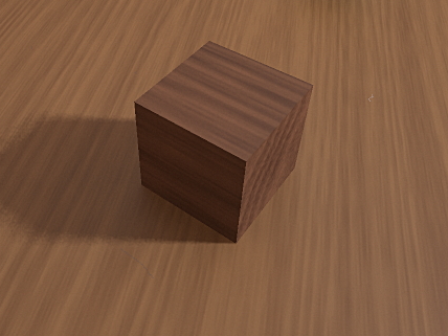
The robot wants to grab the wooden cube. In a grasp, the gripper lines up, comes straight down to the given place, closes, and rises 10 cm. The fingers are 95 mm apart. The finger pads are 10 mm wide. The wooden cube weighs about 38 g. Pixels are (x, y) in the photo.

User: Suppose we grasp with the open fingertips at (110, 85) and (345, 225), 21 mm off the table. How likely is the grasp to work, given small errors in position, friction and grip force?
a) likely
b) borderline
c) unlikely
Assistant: a
